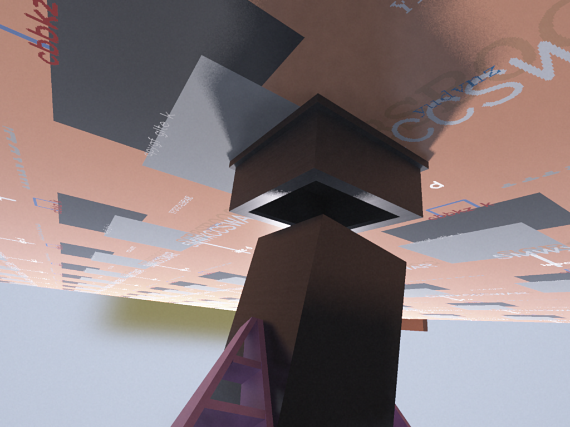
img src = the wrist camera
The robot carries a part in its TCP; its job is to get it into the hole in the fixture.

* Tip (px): [328, 249]
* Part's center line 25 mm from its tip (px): [312, 325]
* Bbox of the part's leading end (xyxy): [258, 213, 406, 272]
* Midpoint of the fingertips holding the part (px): [305, 342]
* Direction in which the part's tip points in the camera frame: [0.24, -0.87, 0.43]
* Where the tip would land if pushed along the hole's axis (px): [329, 214]

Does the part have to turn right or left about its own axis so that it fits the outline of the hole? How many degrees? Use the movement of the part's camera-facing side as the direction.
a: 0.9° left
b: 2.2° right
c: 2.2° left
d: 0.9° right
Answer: b

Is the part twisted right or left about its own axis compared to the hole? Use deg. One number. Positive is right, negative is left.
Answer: -2.2

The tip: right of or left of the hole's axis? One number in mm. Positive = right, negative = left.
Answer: 3.0

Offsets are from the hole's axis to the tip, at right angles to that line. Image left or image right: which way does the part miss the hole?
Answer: Image right

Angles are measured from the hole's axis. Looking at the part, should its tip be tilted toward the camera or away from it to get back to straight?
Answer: toward
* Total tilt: 10.6°
